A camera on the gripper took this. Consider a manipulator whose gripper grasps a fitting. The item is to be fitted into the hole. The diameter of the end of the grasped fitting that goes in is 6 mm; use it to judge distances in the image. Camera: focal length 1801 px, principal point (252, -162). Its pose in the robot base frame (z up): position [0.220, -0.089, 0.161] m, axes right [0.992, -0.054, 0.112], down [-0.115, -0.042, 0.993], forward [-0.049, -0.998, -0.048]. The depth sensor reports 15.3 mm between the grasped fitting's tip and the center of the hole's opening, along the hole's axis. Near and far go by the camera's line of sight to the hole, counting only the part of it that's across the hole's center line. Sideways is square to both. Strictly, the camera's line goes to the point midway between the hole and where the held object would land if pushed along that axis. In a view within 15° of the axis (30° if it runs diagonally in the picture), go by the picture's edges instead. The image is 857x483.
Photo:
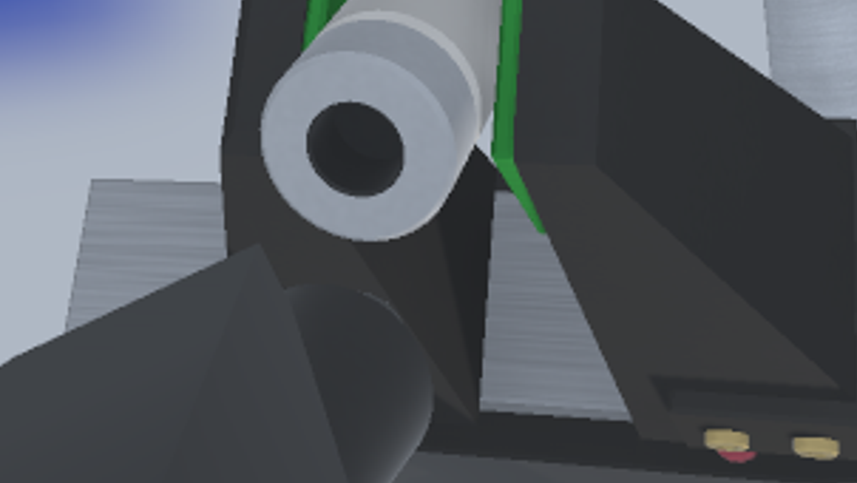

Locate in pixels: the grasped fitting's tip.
(360, 338)

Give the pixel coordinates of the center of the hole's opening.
(355, 149)

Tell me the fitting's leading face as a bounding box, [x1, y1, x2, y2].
[311, 289, 410, 387]

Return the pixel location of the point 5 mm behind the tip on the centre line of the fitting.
(335, 376)

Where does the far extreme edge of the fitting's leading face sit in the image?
(336, 376)

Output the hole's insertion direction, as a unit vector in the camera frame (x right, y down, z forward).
[0.32, -0.24, 0.92]

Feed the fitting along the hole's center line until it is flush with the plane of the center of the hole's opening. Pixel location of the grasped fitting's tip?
(422, 223)

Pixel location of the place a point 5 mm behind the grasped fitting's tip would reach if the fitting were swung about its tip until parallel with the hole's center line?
(336, 382)

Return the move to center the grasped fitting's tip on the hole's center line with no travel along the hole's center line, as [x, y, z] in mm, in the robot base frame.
[-3.8, 0.2, -5.3]

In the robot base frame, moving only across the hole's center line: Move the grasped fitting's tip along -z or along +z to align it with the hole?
-z

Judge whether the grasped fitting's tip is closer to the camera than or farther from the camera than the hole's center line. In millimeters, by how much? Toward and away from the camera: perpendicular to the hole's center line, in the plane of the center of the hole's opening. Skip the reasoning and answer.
Farther, 2.0 mm

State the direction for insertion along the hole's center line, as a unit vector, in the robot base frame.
[0.30, -0.92, -0.24]

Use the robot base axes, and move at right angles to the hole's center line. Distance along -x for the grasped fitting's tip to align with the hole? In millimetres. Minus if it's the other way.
3.8

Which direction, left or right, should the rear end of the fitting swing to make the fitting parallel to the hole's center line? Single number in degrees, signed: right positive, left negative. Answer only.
3
